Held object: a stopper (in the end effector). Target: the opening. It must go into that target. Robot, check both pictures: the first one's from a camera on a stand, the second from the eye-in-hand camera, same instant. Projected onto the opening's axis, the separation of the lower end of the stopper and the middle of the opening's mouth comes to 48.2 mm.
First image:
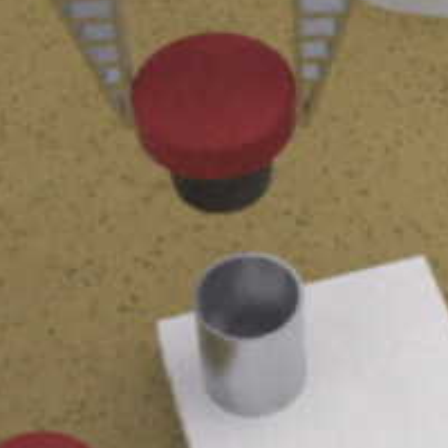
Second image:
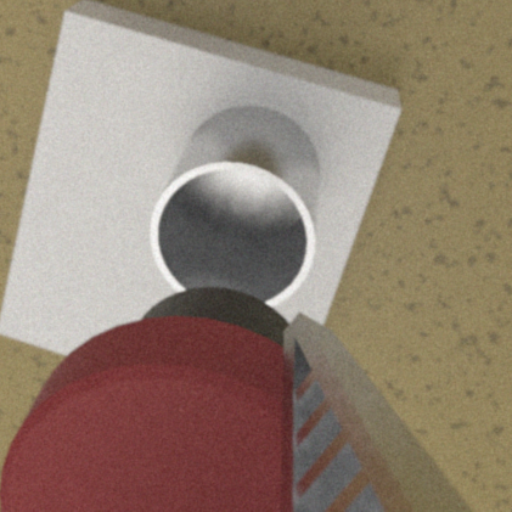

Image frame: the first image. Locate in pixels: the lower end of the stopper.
(222, 175)
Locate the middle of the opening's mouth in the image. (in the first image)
(248, 296)
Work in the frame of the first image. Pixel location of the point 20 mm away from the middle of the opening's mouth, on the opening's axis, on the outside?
(244, 250)
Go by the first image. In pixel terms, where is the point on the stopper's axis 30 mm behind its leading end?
(213, 93)
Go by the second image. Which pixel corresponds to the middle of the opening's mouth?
(231, 240)
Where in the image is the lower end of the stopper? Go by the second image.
(217, 370)
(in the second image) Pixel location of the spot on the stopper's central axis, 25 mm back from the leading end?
(186, 489)
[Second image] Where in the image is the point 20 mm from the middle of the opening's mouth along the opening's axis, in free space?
(217, 289)
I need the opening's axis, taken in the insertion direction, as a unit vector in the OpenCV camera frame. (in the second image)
[0.18, -0.32, 0.93]
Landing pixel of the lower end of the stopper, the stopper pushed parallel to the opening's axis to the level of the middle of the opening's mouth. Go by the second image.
(250, 228)
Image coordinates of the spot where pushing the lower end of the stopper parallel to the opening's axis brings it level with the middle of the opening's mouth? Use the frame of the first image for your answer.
(233, 291)
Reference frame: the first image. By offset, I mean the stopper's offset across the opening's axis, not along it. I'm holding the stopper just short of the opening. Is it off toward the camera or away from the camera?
It's off away from the camera.
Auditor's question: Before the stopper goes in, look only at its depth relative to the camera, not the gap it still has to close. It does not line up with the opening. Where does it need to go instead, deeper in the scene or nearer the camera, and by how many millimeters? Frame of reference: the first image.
Nearer the camera, 2.1 mm
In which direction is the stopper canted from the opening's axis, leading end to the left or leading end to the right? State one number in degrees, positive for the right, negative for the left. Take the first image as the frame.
0
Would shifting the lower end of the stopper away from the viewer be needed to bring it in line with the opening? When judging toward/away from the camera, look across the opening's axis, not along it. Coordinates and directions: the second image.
yes
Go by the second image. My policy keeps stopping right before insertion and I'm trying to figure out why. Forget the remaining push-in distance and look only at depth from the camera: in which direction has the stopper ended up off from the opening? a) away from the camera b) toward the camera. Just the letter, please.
b
